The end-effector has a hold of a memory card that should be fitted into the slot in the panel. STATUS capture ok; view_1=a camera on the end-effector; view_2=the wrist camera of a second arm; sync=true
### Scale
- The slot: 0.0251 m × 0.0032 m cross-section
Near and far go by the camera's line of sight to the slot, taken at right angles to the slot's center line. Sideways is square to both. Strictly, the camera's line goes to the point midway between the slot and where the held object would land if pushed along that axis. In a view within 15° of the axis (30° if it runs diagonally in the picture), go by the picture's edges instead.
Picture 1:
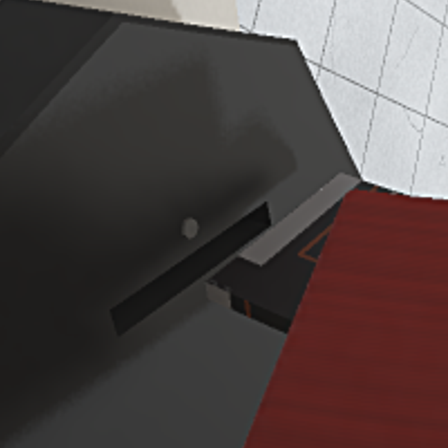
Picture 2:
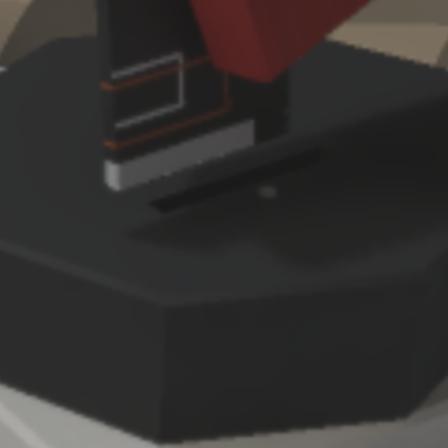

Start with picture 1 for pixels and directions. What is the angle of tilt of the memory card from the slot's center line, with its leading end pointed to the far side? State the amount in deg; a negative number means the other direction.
-5

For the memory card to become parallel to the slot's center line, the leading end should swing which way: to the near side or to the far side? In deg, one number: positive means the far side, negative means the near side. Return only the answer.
5

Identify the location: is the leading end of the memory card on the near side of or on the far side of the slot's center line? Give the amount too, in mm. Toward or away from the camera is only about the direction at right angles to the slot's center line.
Far side, 5.1 mm

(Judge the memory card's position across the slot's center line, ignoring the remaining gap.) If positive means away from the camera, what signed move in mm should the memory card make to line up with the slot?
-5.1 mm

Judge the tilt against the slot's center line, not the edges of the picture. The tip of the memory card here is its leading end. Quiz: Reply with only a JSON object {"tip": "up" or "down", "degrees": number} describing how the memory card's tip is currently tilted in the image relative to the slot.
{"tip": "up", "degrees": 7}
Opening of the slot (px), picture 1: (197, 265)
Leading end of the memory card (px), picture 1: (277, 231)
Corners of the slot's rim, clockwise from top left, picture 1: (109, 310), (266, 200), (271, 225), (117, 337)
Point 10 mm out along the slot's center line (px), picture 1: (273, 287)
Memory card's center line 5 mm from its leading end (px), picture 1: (316, 246)
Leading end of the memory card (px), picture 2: (200, 160)
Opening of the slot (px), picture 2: (243, 179)
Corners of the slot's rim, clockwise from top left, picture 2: (146, 202), (320, 146), (338, 156), (162, 214)
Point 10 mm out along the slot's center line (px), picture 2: (250, 98)
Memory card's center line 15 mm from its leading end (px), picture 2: (195, 26)
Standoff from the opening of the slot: 5.1 mm
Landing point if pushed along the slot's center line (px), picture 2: (197, 201)
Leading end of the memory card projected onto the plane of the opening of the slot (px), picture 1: (239, 221)

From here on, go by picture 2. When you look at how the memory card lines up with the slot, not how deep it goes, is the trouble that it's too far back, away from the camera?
No

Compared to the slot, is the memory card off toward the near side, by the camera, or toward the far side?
Toward the near side, 5.8 mm.
